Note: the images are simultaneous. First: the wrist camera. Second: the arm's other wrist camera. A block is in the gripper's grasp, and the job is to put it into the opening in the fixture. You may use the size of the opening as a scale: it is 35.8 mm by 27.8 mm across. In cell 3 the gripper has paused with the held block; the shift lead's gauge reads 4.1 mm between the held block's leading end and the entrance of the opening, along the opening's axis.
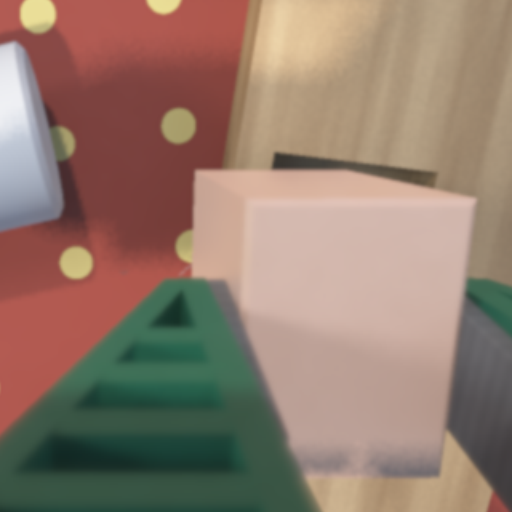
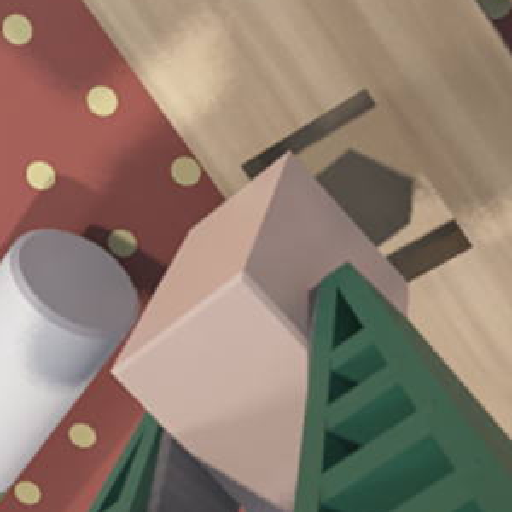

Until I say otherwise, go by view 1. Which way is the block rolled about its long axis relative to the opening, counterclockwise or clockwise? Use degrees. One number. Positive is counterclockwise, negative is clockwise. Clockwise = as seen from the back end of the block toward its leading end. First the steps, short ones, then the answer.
Across its leading end, its midline runs from (259, 358) to (270, 175)
Matched to the opening, that would run from (248, 357) to (281, 175)
So it's rolled about 7° counterclockwise
Answer: 7
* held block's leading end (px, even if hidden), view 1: (264, 269)
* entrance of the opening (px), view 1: (334, 267)
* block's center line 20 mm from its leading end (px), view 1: (293, 296)
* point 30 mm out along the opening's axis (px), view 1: (398, 308)
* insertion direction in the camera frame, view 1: [0.00, -0.28, 0.96]
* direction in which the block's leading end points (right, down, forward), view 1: [0.00, -0.28, 0.96]
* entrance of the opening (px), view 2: (355, 206)
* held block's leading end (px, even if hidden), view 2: (299, 254)
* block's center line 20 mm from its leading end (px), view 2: (283, 311)
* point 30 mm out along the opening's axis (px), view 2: (343, 286)
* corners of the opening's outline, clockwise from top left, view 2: (239, 165), (365, 87), (473, 247), (347, 316)
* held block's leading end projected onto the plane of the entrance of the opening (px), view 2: (301, 244)
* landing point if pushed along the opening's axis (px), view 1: (259, 265)

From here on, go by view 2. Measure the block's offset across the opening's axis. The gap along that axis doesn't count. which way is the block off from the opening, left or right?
left
